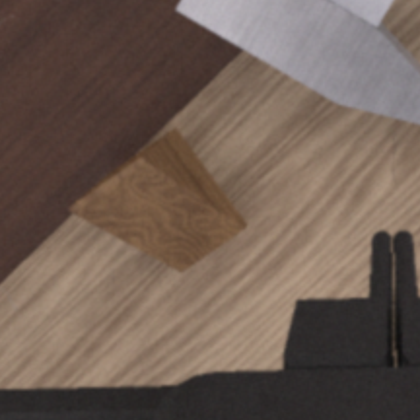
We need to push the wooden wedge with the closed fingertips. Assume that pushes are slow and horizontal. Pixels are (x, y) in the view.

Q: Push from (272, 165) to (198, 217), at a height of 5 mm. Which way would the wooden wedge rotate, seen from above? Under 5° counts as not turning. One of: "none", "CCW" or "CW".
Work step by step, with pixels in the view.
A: In the view, it goes mostly left.
The center of mass is at (159, 197). Projected to the push's height, it's at (164, 190).
The push's line passes below the center of mass.
Pushing left, below the center of mass, turns it clockwise.
Answer: CW
